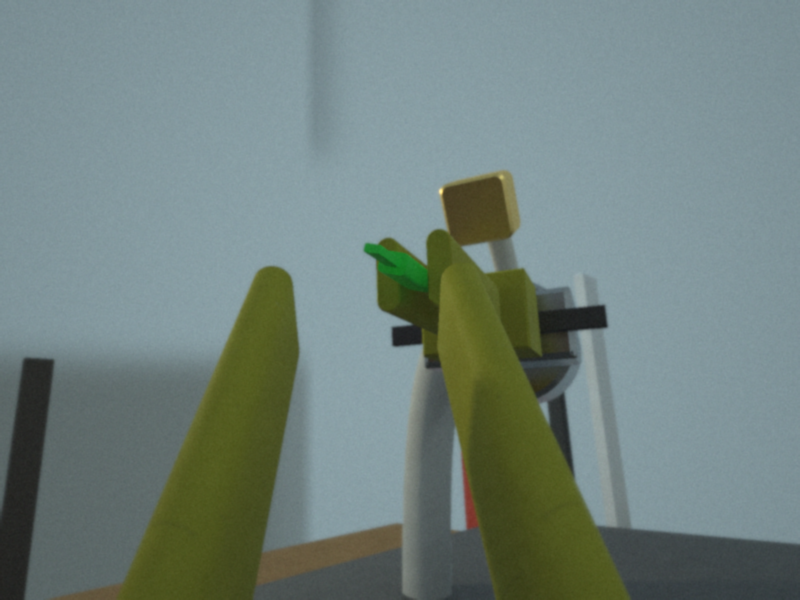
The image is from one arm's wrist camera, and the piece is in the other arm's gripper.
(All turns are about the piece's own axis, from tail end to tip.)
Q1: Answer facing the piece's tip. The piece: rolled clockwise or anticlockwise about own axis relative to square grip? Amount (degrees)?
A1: clockwise, 17.3°
